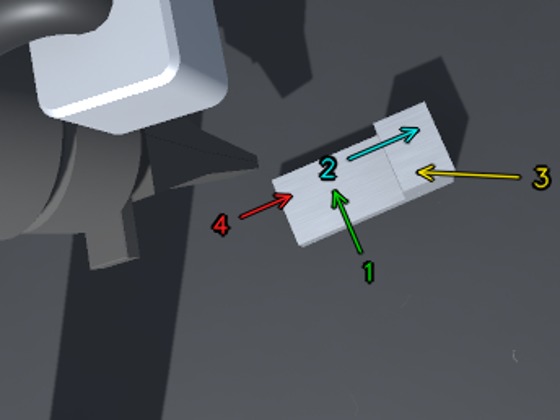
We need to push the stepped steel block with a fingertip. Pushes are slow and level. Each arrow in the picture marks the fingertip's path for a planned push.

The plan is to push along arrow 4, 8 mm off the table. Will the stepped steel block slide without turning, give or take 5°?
Yes
